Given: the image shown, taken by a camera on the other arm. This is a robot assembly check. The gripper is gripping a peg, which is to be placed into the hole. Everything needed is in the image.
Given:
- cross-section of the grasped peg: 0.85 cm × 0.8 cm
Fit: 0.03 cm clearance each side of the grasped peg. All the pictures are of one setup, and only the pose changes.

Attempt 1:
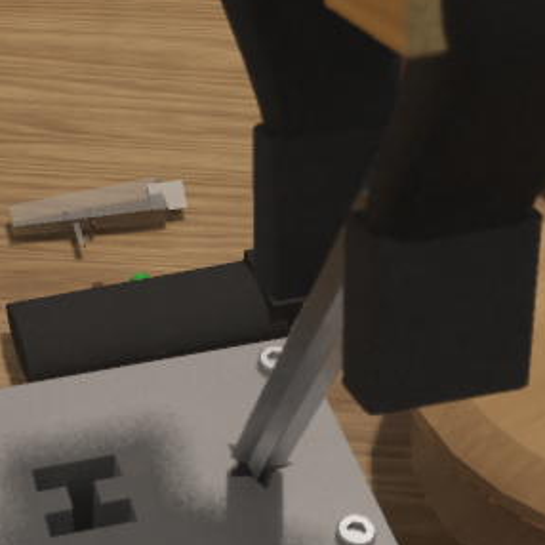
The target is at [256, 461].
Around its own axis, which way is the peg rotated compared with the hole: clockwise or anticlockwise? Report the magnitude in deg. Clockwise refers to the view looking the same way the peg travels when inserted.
Clockwise, 20°
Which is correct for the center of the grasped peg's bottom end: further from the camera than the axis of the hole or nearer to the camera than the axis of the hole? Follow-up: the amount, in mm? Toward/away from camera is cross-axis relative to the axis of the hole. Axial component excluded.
0 mm
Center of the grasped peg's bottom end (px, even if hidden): [257, 454]

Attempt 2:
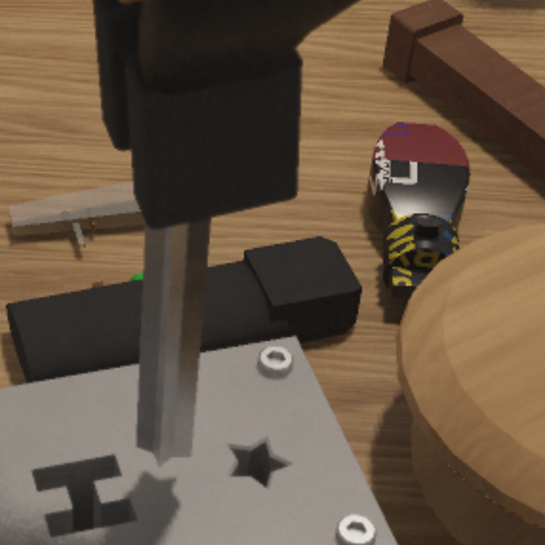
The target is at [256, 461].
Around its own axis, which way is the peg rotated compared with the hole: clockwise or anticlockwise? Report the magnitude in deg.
Clockwise, 28°
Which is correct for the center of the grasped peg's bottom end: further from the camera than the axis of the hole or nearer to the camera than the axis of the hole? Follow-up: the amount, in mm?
Nearer, 5 mm
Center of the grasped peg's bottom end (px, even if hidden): [165, 447]
